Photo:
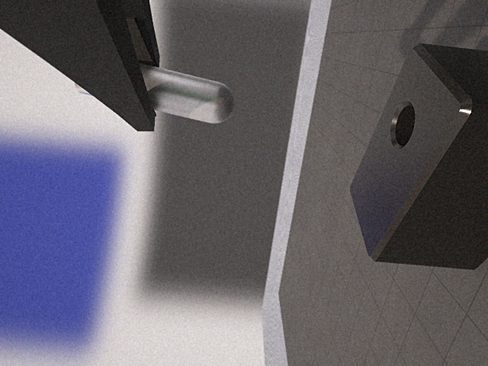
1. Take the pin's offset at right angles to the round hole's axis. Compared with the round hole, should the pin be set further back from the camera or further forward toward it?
Further back
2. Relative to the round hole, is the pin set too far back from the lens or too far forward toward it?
Too far forward toward the lens, 3.5 mm.
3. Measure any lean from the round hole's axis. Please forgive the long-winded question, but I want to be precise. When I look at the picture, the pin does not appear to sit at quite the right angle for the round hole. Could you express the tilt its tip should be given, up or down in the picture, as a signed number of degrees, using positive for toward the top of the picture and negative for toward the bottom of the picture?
+7°
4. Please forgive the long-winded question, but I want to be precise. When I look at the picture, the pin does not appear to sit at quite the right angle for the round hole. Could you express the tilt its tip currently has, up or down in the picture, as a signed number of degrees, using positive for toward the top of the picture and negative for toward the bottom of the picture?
-7°
